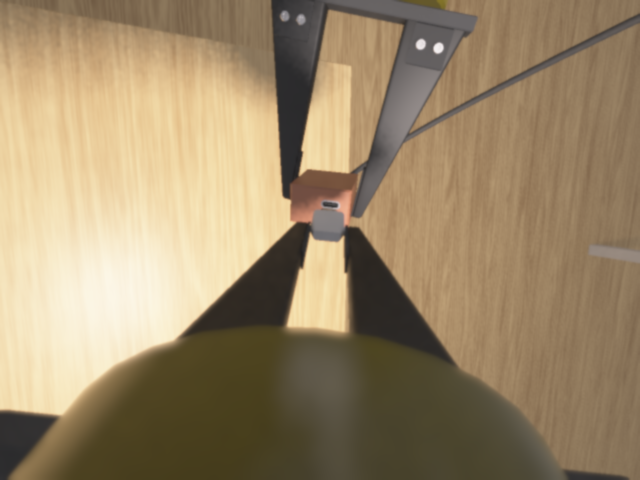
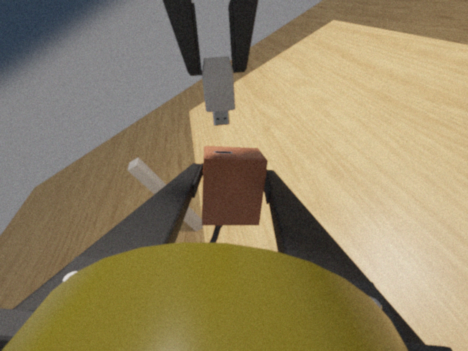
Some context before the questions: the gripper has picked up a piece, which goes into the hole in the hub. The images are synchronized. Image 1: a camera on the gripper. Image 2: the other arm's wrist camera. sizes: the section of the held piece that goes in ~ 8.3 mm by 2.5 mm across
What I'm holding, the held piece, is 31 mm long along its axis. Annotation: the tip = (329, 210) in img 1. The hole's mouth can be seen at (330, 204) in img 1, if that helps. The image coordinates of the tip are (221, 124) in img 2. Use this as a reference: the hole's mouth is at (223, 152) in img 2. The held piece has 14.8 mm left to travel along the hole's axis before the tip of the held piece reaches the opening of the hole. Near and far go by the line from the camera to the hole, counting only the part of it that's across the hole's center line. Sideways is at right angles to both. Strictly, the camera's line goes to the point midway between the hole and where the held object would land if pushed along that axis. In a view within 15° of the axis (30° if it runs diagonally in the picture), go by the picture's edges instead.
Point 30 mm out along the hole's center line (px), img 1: (319, 224)
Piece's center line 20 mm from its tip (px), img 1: (327, 226)
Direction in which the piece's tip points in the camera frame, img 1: [0.06, -0.42, 0.91]
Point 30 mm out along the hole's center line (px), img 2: (226, 93)
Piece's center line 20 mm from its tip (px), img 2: (218, 82)
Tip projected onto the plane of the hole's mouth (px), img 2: (220, 153)
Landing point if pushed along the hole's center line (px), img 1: (334, 201)
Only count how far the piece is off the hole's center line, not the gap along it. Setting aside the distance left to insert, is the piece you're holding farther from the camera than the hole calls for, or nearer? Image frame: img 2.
Nearer
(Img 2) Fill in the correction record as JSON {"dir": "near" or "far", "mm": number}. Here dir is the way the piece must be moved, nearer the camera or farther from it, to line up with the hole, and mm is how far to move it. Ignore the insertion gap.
{"dir": "far", "mm": 2.0}
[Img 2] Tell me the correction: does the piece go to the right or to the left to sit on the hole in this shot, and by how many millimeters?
To the right, 1.6 millimeters
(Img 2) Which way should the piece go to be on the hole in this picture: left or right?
right
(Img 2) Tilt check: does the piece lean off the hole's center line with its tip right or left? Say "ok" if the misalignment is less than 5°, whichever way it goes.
Right
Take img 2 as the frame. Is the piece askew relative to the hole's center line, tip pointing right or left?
Right
